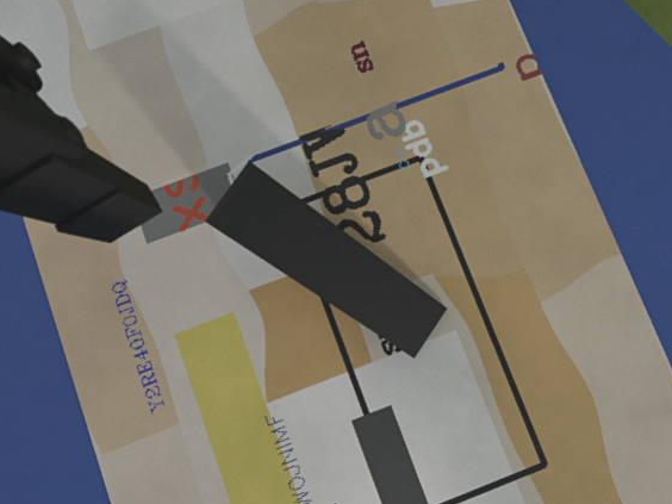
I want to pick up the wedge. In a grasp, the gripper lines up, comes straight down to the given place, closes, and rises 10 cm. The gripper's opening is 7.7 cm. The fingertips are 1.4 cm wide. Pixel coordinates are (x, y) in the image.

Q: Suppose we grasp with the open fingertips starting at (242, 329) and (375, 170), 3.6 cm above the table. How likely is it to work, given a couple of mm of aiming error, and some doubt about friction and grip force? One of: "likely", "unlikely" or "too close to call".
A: too close to call
